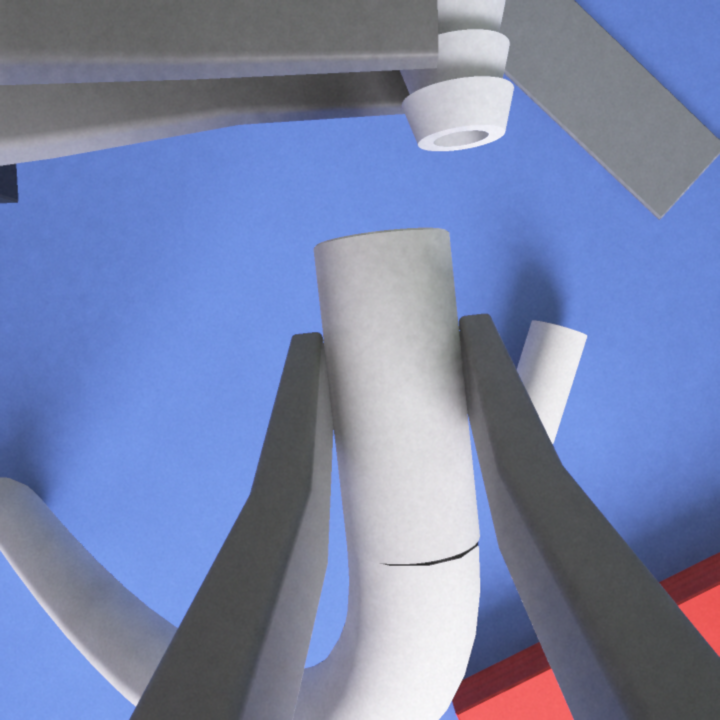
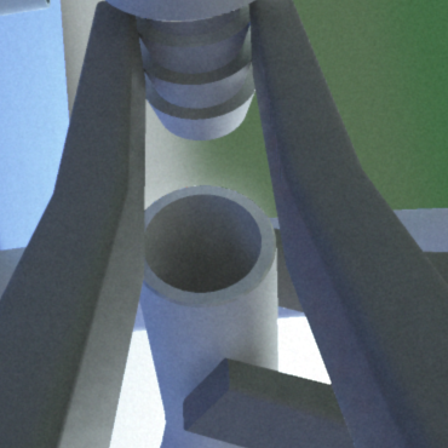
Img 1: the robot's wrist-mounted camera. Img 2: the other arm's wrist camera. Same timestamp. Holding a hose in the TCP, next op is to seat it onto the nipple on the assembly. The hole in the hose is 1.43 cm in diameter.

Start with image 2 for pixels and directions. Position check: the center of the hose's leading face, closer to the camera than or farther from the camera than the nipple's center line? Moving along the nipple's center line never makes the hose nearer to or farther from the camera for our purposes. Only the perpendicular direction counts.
Closer
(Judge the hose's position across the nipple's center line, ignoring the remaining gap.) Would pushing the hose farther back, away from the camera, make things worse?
No
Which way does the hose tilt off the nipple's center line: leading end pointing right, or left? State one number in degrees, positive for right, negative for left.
0
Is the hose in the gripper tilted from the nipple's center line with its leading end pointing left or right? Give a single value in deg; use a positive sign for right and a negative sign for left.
0
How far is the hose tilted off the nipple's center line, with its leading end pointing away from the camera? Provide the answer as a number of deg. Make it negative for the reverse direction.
0
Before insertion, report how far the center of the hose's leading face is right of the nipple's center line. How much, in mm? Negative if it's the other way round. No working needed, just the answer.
-1.8
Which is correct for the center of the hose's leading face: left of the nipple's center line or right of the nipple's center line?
Left
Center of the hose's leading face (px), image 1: (380, 239)
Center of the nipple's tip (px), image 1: (461, 138)
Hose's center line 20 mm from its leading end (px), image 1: (397, 391)
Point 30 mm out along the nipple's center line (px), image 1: (484, 375)
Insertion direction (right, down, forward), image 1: [-0.11, -0.99, -0.06]
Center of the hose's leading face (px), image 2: (201, 240)
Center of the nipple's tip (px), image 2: (202, 108)
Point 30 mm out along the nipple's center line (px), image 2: (217, 254)
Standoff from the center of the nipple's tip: 11.1 mm
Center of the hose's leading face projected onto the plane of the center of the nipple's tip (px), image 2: (194, 180)
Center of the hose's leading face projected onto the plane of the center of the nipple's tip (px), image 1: (371, 153)
